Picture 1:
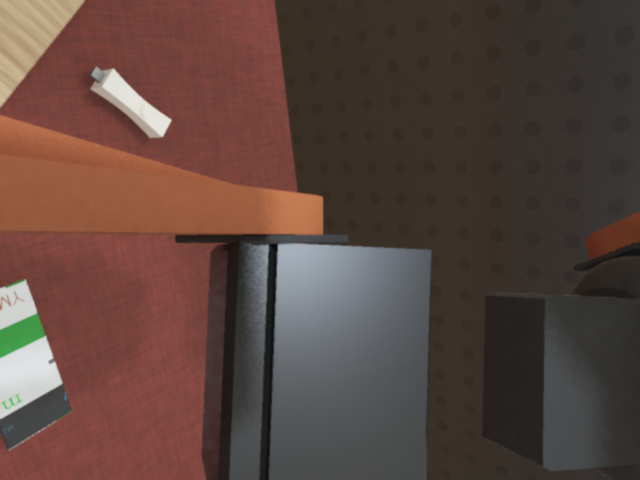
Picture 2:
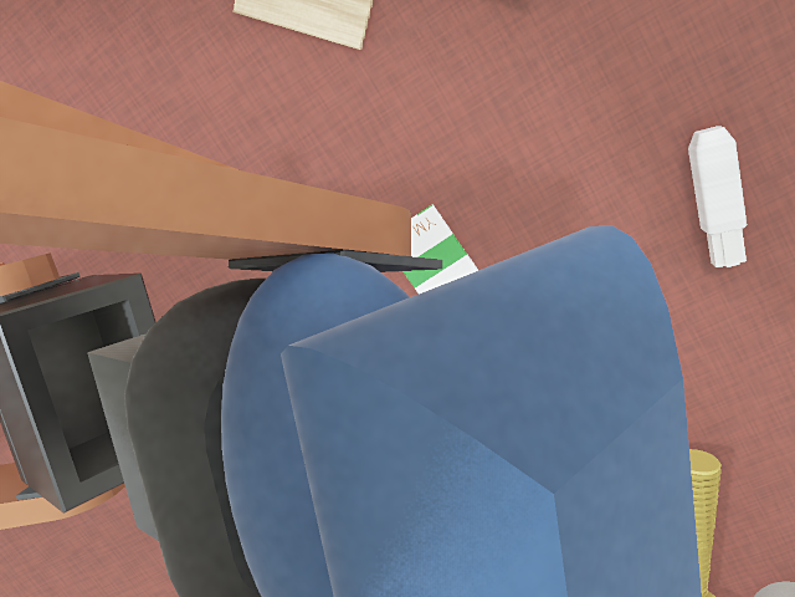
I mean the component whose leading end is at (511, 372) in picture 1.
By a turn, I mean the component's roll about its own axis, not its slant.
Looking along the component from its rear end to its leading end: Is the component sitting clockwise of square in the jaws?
no
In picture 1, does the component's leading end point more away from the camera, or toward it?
toward
